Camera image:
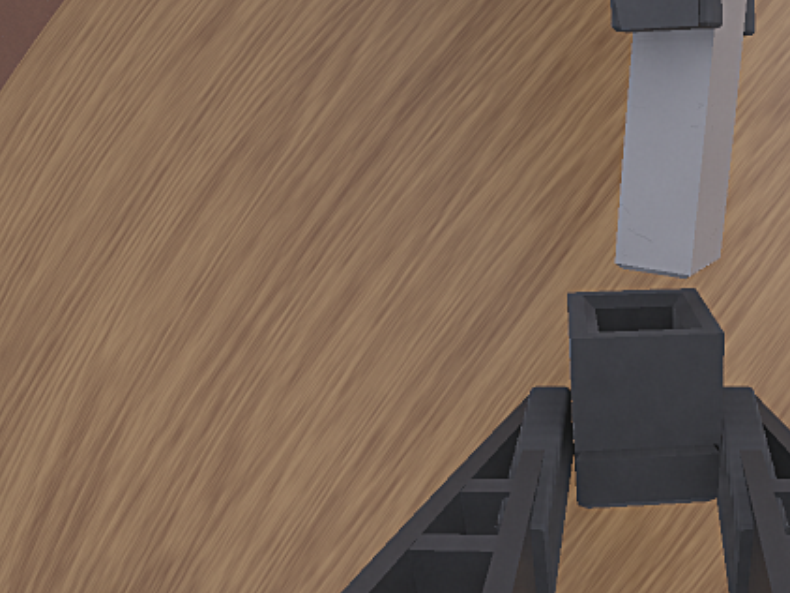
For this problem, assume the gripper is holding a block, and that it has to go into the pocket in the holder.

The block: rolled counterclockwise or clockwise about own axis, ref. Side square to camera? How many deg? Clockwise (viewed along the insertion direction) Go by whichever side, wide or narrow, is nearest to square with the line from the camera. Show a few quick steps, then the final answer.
Across its tip, its midline runs from (639, 260) to (700, 270)
Square to the camera, that would run from (637, 262) to (701, 268)
So it's rolled about 18° clockwise
Answer: 18 deg clockwise

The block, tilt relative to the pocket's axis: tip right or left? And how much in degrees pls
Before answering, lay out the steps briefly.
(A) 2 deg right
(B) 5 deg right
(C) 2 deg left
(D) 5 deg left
Tip at (669, 265)
30 mm back along its center line: (689, 48)
If it were straight, that would be at (668, 47)
The difference has a component of 20.7 px right
At about 7.64 px/mm, that's 20.7 / 7.64 = 2.7 mm
Its tail end leans asin(2.7 / 30) = 5° that way, so its tip points left
Answer: D

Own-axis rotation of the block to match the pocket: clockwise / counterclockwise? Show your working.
Across its tip, its midline runs from (639, 260) to (700, 270)
Matched to the pocket, that would run from (637, 263) to (701, 267)
So it's rolled about 27° clockwise
Answer: counterclockwise
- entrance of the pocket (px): (638, 310)
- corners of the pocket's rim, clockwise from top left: (594, 298), (673, 295), (688, 325), (599, 328)
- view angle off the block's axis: 78 deg
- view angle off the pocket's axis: 74 deg
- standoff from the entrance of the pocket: 6.4 mm
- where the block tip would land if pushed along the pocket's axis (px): (669, 310)
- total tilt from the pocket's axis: 5 deg
